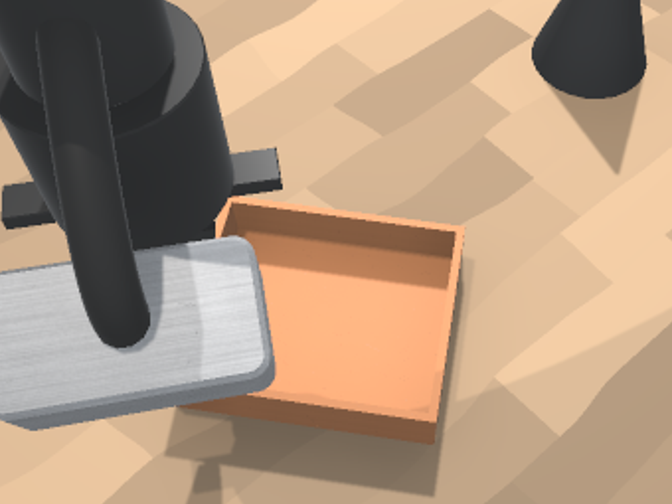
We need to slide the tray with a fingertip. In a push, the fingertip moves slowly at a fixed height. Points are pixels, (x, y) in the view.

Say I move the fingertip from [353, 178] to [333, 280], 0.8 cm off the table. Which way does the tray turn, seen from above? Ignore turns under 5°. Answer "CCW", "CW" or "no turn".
no turn
